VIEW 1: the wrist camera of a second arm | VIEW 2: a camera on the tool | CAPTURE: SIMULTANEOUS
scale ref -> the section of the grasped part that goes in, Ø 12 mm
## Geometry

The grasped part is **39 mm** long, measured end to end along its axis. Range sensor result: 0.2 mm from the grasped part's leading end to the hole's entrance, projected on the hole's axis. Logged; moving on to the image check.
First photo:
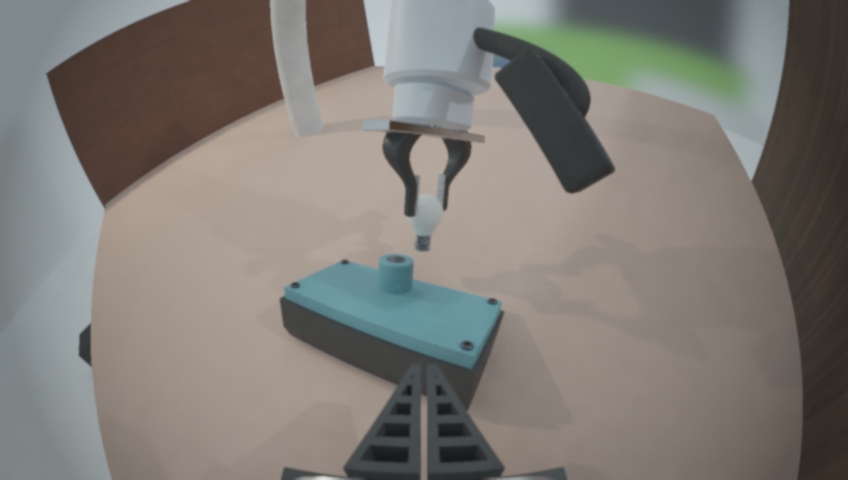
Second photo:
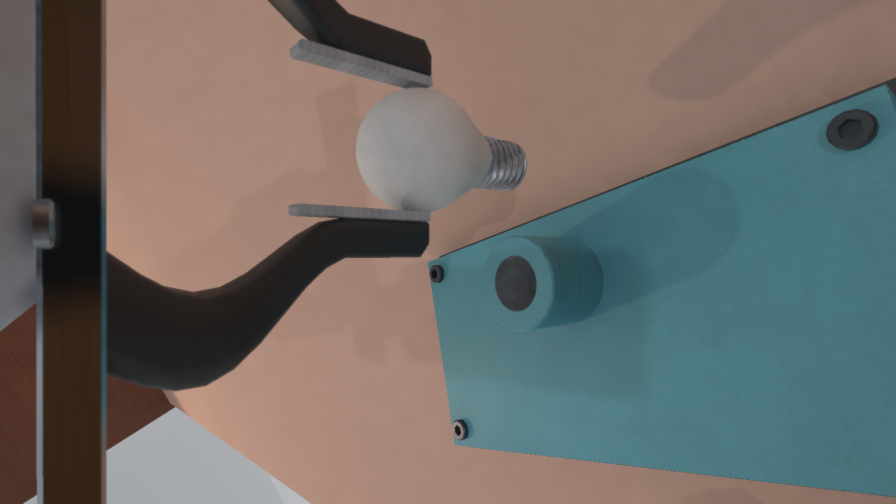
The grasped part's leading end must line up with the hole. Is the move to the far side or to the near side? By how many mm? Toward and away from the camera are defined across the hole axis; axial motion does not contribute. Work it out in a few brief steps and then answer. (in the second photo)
The second photo: leading end at (509, 167), hole at (514, 283)
The first photo: leading end at (422, 249), hole at (396, 259)
Let g be the gap along the axis, d the offset away from the second photo's camera, and s the offset downward in the second photo
s ≈ -27.5 mm
In the second photo it looks -0.8 mm out along the axis: 0.68 g + 0.72 d + 0.13 s = -0.8
In the first photo it looks 7.8 mm out along the axis: 0.93 g + 0.26 d - 0.24 s = 7.8
Solving: g = 0.3 mm, d = 3.6 mm
Answer: 3.6 mm to the near side
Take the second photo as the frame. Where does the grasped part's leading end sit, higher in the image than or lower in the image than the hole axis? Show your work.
Leading end at (509, 167), hole at (514, 283)
Gap along the axis ≈ 0.2 mm
Pushed straight in, it lands at (509, 167)
Its miss has a component of 115.9 px toward the top of the picture
Scale that way ≈ 4.21 px/mm
Offset = 115.9 / 4.21 = 27.5 mm
Answer: higher
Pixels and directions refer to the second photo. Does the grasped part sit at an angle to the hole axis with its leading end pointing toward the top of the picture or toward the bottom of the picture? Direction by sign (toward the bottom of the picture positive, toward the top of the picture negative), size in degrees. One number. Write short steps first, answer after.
Leading end at (509, 167)
30 mm back along its center line: (404, 149)
If it were straight, that would be at (404, 149)
The difference has a component of 0.0 px toward the bottom of the picture
At about 5.09 px/mm, that's 0.0 / 5.09 = 0.0 mm
Its back end leans asin(0.0 / 30) = 0° that way
Answer: 0
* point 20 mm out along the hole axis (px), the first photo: (398, 229)
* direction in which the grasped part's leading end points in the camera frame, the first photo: [-0.08, 0.95, 0.29]
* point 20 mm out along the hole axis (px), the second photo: (449, 287)
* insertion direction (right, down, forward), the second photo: [0.78, 0.00, 0.63]
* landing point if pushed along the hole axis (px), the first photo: (422, 249)
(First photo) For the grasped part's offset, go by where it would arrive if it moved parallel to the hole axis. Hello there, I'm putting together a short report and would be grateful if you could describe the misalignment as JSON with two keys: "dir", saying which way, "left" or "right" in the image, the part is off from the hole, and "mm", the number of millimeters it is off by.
{"dir": "right", "mm": 16.7}
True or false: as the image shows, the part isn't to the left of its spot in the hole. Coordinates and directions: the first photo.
True
